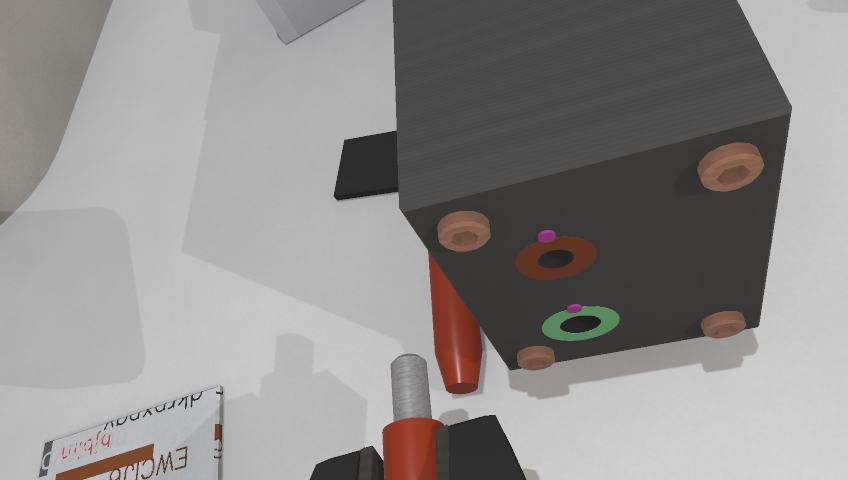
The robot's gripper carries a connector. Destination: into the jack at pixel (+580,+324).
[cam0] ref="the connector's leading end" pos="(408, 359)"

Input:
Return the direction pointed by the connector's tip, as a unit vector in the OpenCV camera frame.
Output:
[-0.07, -0.78, 0.62]
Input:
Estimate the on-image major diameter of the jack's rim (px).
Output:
41 px
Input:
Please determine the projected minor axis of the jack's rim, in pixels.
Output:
17 px
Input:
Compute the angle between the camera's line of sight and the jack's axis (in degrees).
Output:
65°
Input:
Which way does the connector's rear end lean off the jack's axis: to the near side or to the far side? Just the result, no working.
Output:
Near side
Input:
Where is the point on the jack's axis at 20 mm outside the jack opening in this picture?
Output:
(609, 466)
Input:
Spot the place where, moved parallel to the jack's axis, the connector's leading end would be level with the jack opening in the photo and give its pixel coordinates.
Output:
(408, 350)
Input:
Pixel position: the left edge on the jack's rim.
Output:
(559, 326)
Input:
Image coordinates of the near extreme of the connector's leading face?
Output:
(406, 353)
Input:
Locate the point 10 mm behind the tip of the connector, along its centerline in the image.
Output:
(413, 423)
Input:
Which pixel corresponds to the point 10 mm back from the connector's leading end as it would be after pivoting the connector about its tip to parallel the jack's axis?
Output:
(410, 424)
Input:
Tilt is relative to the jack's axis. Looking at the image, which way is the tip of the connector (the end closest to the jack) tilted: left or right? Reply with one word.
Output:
left
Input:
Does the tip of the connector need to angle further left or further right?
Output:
Further right
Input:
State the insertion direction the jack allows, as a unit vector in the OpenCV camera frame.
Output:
[-0.04, -0.82, 0.57]
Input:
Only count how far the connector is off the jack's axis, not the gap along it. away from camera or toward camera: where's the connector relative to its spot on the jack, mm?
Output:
away from camera, 3 mm
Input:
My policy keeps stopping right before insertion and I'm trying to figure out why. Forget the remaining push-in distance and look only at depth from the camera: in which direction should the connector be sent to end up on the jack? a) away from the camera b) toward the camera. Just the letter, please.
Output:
b
